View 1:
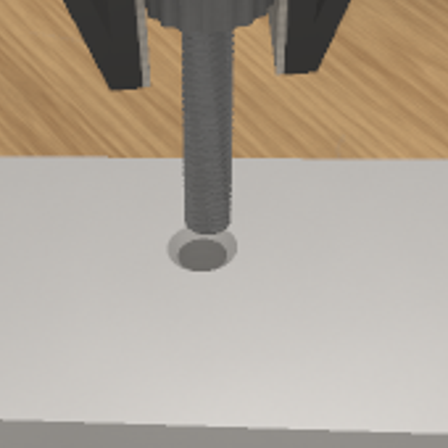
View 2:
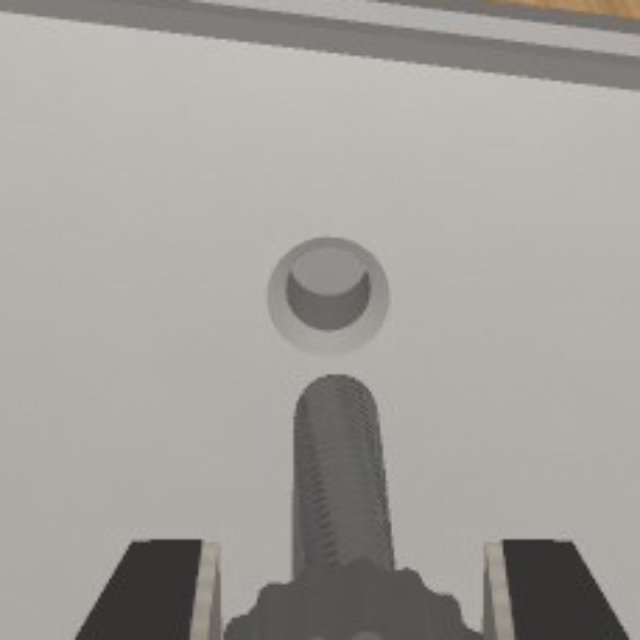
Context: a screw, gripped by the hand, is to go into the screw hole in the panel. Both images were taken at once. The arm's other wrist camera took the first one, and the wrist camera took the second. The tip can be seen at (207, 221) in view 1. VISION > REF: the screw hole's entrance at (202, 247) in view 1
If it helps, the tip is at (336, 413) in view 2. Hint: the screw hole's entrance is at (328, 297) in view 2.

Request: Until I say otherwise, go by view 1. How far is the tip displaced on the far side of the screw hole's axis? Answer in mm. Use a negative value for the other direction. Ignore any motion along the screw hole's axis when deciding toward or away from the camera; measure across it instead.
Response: -4.7

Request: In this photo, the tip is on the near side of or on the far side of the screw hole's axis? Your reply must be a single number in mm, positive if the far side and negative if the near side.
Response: -4.7

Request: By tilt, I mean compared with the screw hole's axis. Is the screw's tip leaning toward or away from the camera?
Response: It's leaning toward the camera.

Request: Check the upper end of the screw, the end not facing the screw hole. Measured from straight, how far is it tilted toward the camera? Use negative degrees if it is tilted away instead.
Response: -3°

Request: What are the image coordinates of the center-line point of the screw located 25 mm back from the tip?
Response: (207, 40)

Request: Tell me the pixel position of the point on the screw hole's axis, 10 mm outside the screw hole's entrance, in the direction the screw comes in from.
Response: (200, 188)

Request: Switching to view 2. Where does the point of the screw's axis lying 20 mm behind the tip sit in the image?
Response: (344, 582)

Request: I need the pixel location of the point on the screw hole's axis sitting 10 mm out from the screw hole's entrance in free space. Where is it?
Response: (328, 358)

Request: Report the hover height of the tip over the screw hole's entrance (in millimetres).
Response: 8.5 mm

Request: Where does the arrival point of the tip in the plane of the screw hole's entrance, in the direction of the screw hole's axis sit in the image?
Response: (335, 356)

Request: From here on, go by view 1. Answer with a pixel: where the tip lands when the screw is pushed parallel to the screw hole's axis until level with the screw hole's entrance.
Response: (208, 271)
